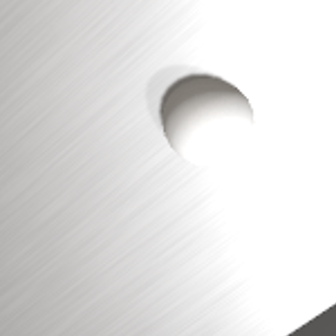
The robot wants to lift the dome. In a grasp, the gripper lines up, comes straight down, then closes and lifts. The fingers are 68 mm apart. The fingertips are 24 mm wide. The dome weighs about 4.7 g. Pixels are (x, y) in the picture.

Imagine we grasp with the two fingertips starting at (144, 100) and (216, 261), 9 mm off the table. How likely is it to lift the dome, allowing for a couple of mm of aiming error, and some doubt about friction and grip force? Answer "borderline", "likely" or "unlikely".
borderline
